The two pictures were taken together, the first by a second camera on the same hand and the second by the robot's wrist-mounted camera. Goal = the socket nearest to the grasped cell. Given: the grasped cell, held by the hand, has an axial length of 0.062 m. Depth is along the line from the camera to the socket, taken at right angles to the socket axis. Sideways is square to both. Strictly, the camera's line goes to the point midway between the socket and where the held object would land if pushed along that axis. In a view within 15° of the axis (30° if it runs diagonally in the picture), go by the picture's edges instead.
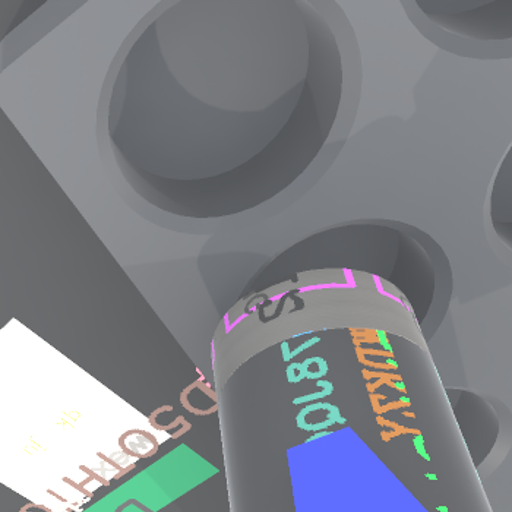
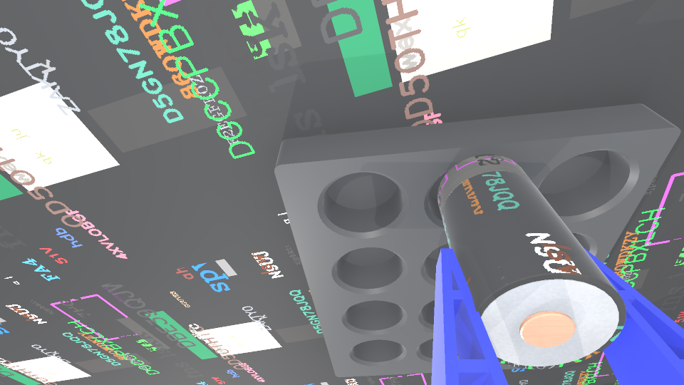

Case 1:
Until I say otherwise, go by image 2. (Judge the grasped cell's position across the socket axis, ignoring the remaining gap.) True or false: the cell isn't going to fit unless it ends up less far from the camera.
False
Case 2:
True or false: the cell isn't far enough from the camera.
True
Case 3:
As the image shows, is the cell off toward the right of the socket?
Yes
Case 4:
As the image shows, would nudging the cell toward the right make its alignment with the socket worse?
Yes
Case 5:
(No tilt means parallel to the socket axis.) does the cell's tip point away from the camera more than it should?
yes
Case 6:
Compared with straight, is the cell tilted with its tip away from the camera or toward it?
It's tilted with its tip away from the camera.
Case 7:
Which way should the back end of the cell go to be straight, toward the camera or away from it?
Away from the camera, by 11°.
